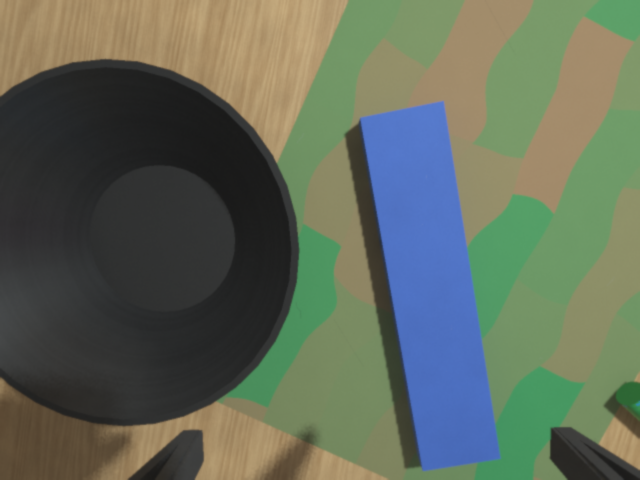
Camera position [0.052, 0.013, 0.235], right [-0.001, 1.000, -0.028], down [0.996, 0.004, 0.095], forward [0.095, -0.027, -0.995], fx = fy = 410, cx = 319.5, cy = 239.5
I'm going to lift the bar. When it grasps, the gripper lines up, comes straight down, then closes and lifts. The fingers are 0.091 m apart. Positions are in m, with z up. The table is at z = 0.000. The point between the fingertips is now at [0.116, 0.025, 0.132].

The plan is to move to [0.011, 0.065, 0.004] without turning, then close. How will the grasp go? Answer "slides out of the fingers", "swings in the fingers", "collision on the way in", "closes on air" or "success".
success

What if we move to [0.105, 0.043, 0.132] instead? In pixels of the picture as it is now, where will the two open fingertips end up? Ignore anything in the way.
[268, 405] and [621, 402]

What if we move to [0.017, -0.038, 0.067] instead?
[95, 116] and [317, 109]
